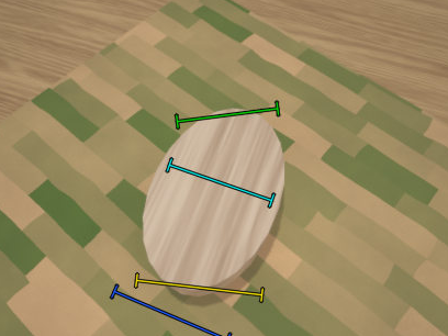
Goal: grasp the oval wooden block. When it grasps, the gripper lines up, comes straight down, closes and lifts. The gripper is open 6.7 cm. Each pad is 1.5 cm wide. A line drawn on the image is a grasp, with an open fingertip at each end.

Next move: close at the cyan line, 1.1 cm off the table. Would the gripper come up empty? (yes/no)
yes
